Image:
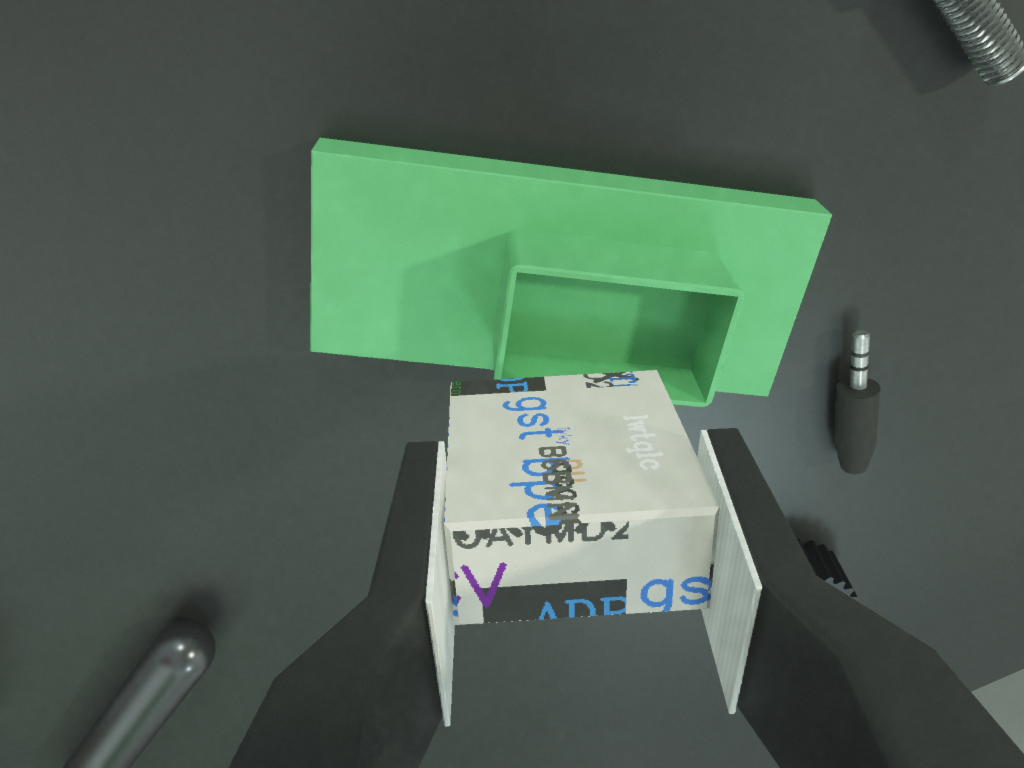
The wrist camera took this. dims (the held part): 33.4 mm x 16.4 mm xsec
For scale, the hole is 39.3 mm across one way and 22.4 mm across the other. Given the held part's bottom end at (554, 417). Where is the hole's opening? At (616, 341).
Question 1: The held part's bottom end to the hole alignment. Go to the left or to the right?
right

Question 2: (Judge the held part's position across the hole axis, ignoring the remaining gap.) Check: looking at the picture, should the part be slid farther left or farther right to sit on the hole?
Farther right

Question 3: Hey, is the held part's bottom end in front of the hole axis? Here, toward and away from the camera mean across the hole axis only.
no

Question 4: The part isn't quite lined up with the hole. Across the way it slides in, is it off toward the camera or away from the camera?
away

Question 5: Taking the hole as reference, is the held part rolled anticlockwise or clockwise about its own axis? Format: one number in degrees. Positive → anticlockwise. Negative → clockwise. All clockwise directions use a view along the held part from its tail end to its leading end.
10

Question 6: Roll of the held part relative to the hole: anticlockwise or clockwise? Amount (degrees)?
10 degrees anticlockwise

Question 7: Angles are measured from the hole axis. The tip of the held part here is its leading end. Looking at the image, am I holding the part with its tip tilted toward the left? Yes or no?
Yes

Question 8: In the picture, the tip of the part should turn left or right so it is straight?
right

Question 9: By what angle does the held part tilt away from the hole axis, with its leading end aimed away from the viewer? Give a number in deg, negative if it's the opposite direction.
4

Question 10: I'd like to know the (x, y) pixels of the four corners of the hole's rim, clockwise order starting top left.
(516, 272), (738, 296), (705, 402), (500, 383)

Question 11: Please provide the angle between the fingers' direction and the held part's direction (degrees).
8

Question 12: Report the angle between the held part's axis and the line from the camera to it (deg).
30

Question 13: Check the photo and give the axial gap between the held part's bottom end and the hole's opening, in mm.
15.6

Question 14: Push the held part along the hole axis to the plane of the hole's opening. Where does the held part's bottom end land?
(547, 370)

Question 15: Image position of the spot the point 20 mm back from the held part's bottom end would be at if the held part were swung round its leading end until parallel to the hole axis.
(565, 494)
